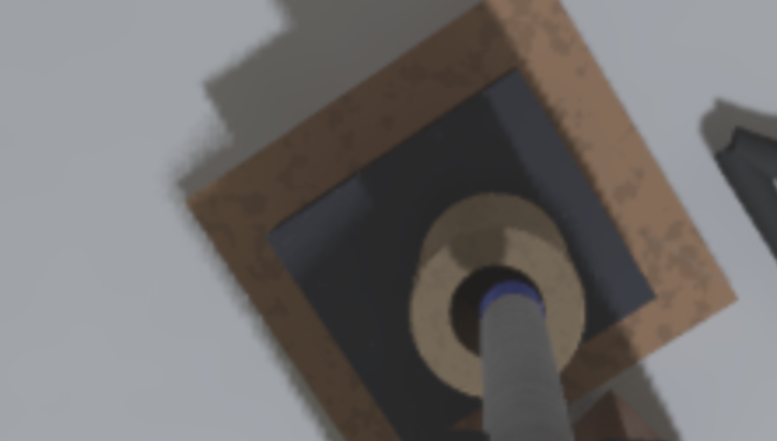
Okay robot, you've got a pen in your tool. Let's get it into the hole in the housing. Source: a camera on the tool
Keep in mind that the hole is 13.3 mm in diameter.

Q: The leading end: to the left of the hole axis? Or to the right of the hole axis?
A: Right

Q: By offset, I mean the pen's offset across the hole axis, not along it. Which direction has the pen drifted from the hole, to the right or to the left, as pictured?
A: It has drifted to the right.

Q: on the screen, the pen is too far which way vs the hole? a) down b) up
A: b

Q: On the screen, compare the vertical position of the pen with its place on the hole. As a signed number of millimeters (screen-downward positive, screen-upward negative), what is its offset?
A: -1.4 mm
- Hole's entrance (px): x=497, y=312
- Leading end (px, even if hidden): x=511, y=311
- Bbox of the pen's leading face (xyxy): [488, 288, 534, 334]
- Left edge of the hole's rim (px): x=448, y=312
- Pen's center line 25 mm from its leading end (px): x=516, y=345
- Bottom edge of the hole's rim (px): x=496, y=360
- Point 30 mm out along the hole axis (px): x=500, y=353
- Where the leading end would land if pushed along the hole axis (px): x=510, y=302
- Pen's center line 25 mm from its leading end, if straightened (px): x=515, y=345
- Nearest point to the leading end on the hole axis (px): x=497, y=321
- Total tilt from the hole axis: 0°
